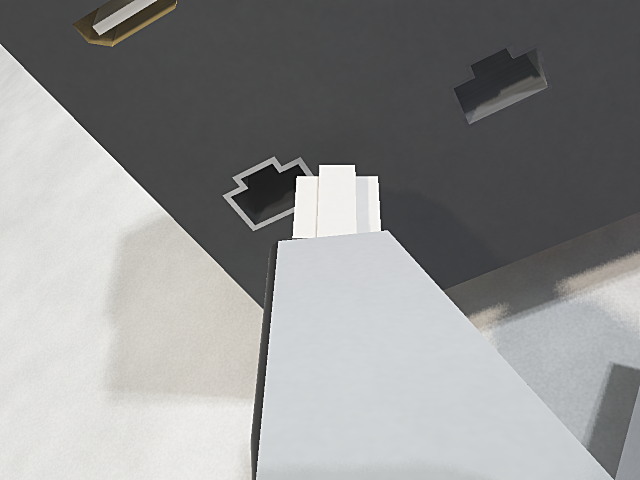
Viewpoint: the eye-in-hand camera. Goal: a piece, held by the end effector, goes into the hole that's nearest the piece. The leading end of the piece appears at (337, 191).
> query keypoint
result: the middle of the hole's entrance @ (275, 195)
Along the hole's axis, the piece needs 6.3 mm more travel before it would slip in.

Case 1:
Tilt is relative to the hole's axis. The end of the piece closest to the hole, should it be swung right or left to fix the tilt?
It should be swung left.
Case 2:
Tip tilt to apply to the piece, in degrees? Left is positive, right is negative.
+7°
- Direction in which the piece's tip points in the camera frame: [0.02, -0.75, 0.66]
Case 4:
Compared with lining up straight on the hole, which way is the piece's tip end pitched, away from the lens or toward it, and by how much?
Toward the lens, 4°
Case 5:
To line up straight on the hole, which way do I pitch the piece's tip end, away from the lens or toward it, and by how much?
Away from the lens, 4°
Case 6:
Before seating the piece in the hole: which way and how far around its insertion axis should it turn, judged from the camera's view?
counterclockwise 27°
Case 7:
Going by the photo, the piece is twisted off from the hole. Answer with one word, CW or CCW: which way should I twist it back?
CCW
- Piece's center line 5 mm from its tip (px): (337, 216)
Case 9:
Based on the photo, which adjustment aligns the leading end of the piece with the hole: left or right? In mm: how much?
Left, 9 mm
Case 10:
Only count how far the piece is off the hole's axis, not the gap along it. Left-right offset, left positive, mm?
-9 mm
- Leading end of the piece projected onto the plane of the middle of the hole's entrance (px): (332, 165)
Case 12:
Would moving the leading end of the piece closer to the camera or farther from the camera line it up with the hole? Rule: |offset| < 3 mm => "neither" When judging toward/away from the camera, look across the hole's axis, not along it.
Farther
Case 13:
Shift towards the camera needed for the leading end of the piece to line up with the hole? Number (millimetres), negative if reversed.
-5
